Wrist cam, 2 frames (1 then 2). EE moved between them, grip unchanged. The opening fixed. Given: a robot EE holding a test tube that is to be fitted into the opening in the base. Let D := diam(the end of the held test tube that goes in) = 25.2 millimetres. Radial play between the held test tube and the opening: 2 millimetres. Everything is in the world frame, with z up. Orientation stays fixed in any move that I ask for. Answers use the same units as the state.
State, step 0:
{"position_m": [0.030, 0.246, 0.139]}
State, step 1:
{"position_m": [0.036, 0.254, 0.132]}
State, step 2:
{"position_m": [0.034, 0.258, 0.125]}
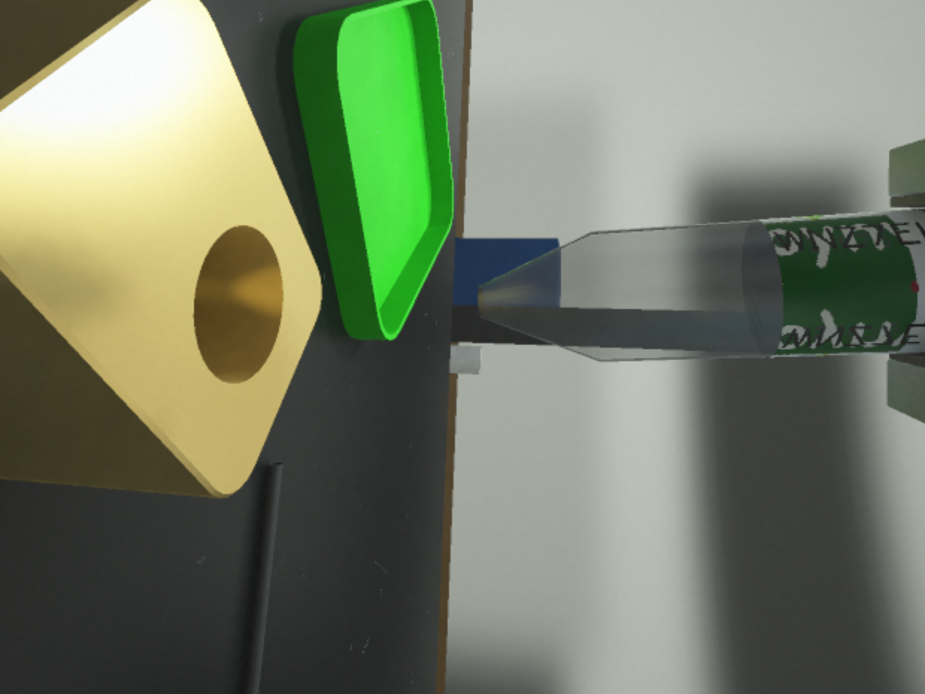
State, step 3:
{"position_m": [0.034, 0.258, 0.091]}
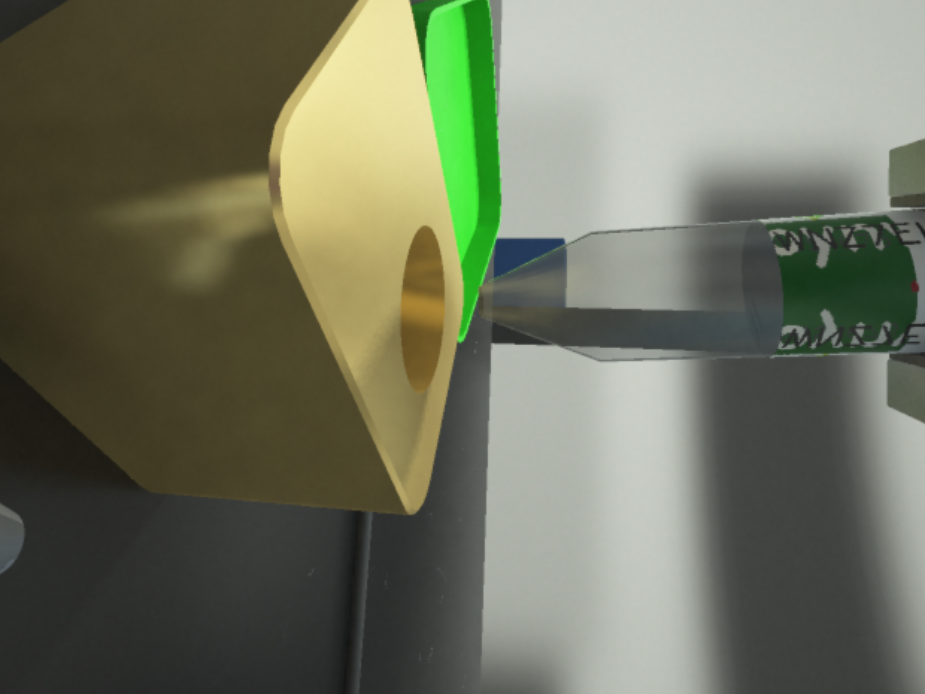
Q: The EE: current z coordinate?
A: 0.091 m

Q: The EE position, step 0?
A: [0.030, 0.246, 0.139]
